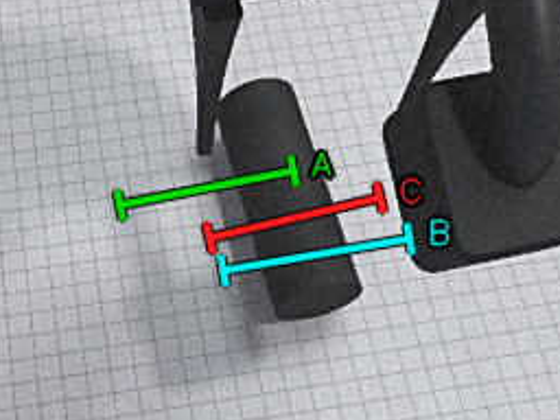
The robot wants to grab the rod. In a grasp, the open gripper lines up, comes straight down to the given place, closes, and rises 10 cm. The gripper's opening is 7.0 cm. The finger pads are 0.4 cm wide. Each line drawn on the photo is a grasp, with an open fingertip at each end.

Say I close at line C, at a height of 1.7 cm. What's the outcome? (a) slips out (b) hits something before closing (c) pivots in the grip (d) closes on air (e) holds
e
